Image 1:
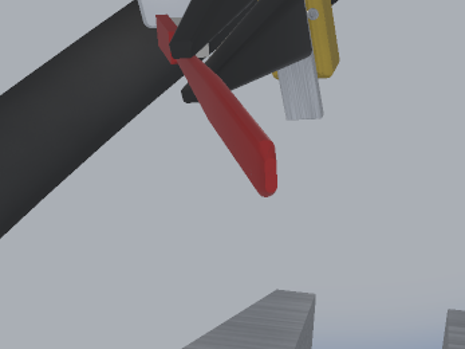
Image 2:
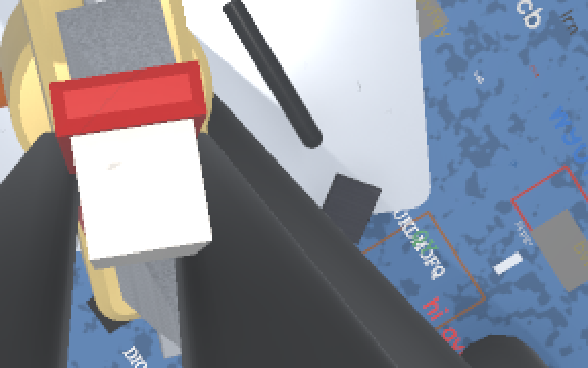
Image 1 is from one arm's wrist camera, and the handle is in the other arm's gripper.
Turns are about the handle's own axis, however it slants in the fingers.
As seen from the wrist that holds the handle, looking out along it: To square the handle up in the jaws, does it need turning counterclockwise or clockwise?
clockwise
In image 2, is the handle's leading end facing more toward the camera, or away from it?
away
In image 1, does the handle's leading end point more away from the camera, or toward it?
toward
